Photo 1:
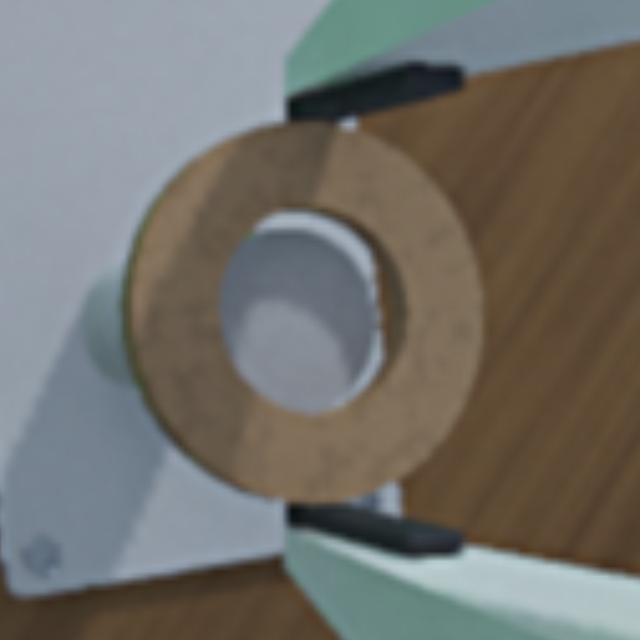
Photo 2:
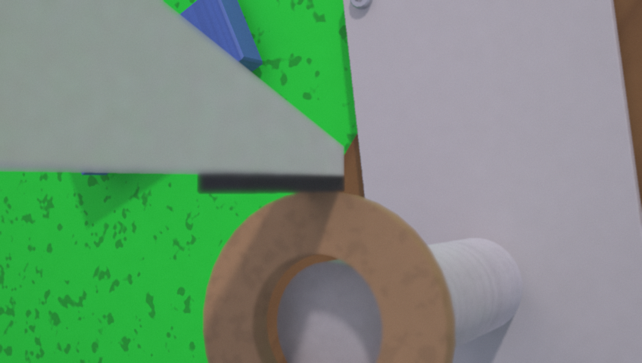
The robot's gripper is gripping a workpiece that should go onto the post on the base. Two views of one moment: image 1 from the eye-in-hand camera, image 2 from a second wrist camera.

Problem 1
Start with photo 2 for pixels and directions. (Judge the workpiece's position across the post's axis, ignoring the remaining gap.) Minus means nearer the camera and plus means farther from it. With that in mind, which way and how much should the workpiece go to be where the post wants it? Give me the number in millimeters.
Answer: +1 mm

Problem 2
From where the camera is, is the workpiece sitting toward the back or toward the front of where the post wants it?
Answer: front

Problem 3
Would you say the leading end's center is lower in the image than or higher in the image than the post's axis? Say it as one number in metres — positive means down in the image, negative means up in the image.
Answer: -0.001

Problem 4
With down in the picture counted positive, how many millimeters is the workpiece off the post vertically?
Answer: -1 mm

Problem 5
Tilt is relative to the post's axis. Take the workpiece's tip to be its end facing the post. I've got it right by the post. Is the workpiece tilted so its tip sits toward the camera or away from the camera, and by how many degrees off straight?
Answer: Tip away from the camera, 5.7°

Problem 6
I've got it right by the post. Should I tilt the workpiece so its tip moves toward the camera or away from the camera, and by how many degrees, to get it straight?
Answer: Tip toward the camera, 5.7°

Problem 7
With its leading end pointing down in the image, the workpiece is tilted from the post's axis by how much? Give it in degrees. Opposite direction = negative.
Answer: +2.5

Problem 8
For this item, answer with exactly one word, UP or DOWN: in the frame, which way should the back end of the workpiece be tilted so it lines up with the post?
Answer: DOWN
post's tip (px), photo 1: (287, 323)
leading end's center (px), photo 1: (300, 313)
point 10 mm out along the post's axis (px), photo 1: (320, 324)
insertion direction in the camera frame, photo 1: [-0.35, 0.00, 0.94]
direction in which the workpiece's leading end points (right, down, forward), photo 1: [-0.43, 0.07, 0.90]
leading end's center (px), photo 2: (327, 324)
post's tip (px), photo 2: (331, 329)
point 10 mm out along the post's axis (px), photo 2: (293, 340)
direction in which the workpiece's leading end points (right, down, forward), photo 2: [0.47, 0.08, 0.88]
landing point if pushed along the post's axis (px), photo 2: (335, 322)
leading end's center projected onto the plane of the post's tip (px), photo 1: (293, 313)

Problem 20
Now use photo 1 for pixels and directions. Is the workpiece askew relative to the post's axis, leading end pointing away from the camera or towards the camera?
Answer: towards

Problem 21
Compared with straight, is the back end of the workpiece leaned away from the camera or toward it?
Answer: Away from the camera
